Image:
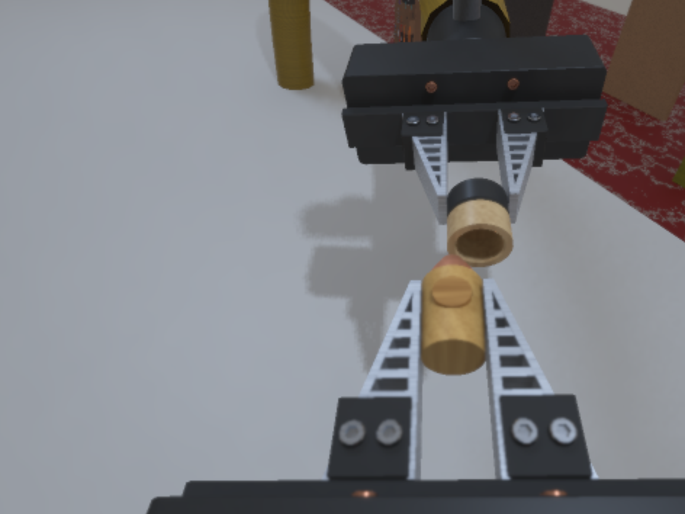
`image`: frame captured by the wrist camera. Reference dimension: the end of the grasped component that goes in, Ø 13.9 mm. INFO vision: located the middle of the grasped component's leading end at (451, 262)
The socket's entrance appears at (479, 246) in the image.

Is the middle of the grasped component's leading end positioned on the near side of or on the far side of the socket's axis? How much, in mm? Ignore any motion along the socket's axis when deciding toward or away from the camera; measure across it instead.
Near side, 0.8 mm

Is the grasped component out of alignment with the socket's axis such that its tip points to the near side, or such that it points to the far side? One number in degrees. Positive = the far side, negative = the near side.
6

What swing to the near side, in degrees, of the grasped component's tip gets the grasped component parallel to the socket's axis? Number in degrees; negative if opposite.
6

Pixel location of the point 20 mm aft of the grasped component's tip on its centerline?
(452, 312)

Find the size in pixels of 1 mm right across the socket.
3.0

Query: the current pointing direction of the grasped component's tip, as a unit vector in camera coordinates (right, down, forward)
[0.03, -0.65, 0.76]

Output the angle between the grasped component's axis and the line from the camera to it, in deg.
46 degrees

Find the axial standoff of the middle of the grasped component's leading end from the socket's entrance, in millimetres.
7.1 mm

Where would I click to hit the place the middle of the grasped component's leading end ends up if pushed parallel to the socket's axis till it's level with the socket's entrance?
(451, 246)

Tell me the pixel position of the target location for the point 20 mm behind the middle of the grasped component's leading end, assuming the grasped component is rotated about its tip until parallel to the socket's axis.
(452, 316)

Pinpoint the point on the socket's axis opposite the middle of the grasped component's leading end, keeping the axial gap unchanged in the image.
(481, 263)

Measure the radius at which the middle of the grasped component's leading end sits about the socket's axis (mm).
9.3 mm
